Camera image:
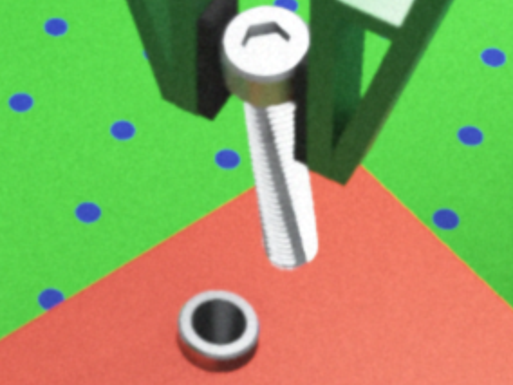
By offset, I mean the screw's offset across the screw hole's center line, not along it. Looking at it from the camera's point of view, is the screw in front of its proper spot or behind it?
behind

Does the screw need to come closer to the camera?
Yes.

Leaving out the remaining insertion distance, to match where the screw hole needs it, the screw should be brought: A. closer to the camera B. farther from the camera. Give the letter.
A

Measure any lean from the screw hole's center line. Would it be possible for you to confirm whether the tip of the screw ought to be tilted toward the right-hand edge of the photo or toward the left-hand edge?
It ought to be tilted toward the left-hand edge.

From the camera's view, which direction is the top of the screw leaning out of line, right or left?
Left

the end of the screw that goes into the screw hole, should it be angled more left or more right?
left

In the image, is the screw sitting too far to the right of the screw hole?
Yes

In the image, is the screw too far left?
No

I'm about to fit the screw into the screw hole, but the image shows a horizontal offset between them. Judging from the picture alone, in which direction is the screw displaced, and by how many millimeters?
Right, 7.2 mm.

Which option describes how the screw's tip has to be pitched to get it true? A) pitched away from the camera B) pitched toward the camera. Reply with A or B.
B

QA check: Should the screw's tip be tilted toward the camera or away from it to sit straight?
The tip should be tilted 6° toward the camera.
